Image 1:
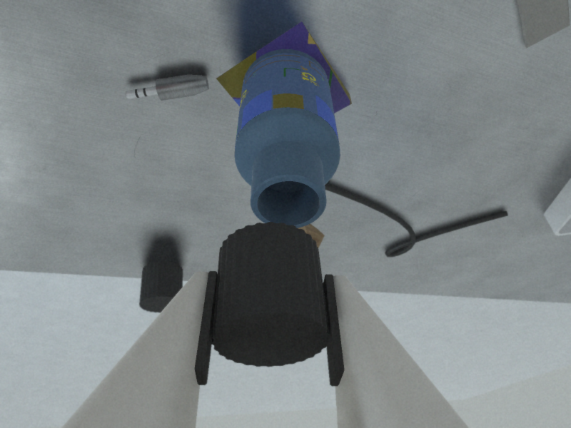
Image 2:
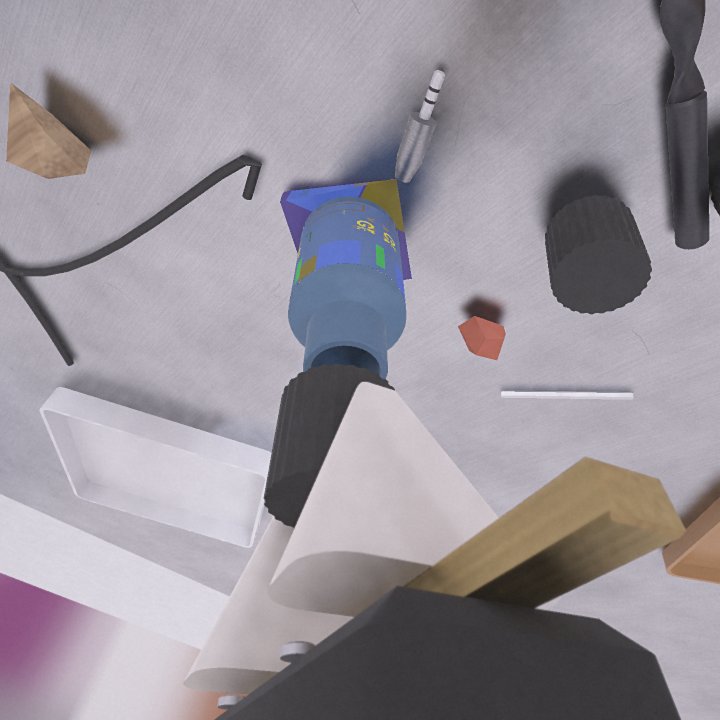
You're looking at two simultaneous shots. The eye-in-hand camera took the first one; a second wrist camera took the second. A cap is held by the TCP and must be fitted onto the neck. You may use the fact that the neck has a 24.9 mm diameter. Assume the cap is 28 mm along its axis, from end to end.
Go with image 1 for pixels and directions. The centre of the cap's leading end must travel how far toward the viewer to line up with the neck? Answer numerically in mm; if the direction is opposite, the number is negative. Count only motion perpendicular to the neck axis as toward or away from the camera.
3
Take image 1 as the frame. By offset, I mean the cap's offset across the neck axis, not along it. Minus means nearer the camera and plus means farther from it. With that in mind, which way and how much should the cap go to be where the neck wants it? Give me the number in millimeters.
-3 mm
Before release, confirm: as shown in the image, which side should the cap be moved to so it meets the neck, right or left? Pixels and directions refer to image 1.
Right
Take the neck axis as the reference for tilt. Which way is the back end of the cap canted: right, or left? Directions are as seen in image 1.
It's canted right.
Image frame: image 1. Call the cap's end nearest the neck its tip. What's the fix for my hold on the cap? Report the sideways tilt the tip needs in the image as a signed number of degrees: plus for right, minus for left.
2.0°
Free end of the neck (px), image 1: (288, 204)
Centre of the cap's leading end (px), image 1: (269, 255)
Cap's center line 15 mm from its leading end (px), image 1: (270, 298)
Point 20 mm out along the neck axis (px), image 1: (289, 252)
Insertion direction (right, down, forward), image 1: [-0.02, -0.72, 0.69]
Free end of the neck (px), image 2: (345, 371)
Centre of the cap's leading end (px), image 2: (340, 404)
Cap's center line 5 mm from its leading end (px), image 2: (339, 420)
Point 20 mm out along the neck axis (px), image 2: (343, 426)
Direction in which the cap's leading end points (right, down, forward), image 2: [0.02, -0.72, 0.70]
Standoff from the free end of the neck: 18 mm
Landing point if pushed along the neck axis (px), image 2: (342, 354)
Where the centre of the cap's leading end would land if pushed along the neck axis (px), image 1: (270, 211)
